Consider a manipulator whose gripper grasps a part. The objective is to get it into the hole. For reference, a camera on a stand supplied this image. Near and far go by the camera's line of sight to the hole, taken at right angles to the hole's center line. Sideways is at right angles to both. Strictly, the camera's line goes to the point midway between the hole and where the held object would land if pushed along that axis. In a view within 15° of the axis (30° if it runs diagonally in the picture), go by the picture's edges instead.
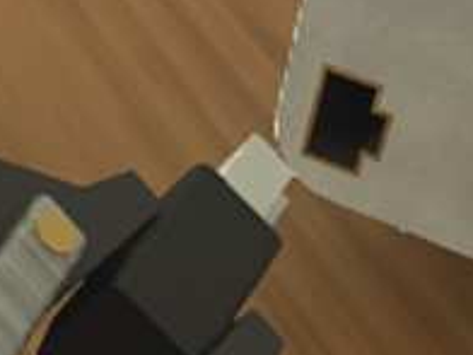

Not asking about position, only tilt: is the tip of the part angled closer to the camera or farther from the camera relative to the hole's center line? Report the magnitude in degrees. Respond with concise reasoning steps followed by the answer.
Tip at (244, 179)
30 mm back along its center line: (149, 307)
If it were straight, that would be at (121, 296)
The difference has a component of 11.1 px closer to the camera
At about 6.81 px/mm, that's 11.1 / 6.81 = 1.6 mm
Its back end leans asin(1.6 / 30) = 3° that way, so its tip points farther from the camera
Final answer: Farther, 3 degrees

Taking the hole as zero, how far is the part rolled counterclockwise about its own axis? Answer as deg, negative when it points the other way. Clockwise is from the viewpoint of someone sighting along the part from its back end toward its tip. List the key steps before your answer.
Across its tip, its midline runs from (219, 153) to (269, 205)
Matched to the hole, that would run from (211, 168) to (278, 190)
So it's rolled about 31° clockwise
Final answer: -31

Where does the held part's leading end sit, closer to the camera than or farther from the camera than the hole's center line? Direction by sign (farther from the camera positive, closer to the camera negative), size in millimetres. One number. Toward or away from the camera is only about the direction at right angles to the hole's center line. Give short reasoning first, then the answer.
Tip at (244, 179), hole at (341, 121)
Gap along the axis ≈ 22.0 mm
Pushed straight in, it lands at (320, 108)
Its miss has a component of 6.5 px farther from the camera
Scale that way ≈ 6.76 px/mm
Offset = 6.5 / 6.76 = 1.0 mm
Final answer: 1.0

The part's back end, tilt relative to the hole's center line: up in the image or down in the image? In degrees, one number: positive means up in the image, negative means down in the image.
-6

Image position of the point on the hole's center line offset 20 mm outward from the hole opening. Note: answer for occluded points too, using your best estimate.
(274, 186)
